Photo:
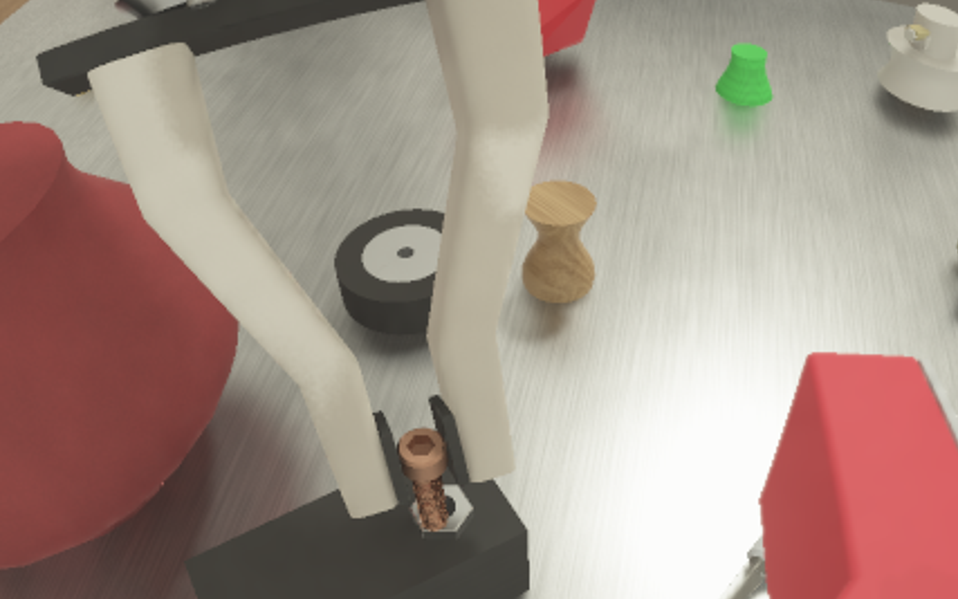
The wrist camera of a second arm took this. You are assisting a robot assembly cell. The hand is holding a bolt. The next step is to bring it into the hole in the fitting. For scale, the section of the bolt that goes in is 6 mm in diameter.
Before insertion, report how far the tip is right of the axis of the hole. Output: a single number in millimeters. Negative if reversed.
-2
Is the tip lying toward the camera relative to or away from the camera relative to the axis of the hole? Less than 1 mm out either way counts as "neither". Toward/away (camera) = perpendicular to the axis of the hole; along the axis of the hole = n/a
toward
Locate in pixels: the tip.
[434, 520]
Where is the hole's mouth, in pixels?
[440, 507]
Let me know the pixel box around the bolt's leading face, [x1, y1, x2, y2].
[420, 508, 448, 531]
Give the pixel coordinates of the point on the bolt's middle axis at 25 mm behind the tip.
[421, 448]
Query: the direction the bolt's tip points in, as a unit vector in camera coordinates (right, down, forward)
[0.05, 0.58, 0.81]
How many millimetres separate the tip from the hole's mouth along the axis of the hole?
1 mm
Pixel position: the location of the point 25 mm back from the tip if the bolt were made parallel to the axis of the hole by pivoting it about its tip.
[420, 448]
